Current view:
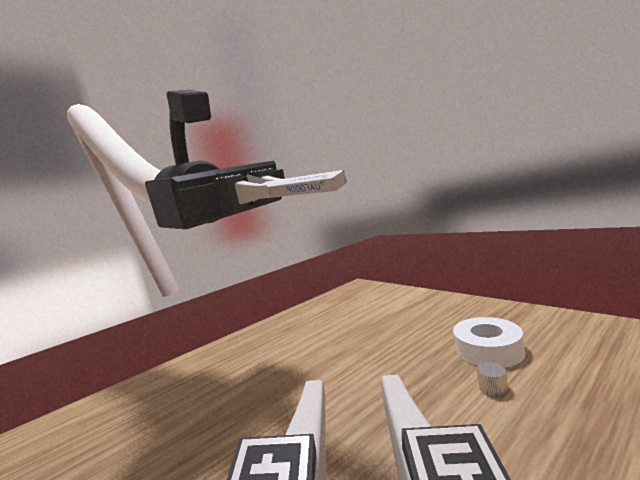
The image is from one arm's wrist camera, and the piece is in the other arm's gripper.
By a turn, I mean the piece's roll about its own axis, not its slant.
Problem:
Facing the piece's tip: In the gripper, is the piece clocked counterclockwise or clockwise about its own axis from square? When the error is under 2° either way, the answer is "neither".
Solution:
counterclockwise
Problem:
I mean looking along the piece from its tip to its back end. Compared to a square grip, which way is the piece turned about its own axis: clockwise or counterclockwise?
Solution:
counterclockwise
